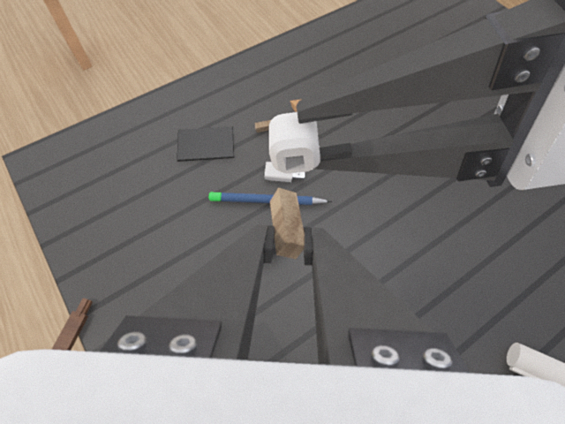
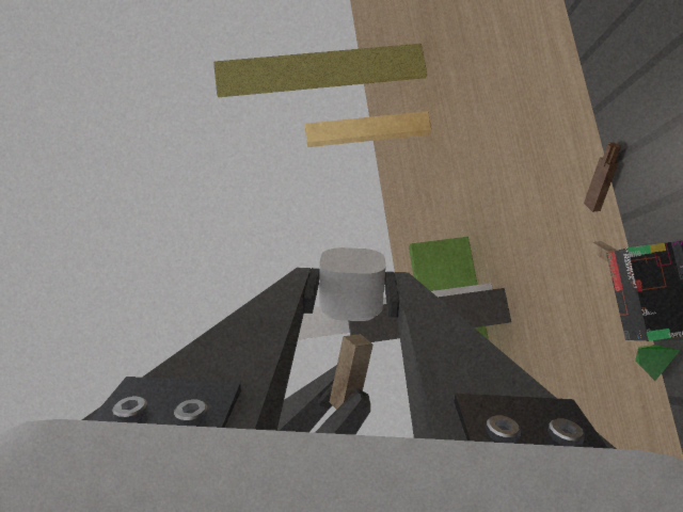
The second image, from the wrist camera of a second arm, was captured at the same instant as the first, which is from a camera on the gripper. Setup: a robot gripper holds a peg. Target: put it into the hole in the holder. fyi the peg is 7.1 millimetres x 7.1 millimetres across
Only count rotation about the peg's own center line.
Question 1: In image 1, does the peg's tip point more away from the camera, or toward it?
away
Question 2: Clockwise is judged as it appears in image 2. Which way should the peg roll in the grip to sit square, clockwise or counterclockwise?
clockwise
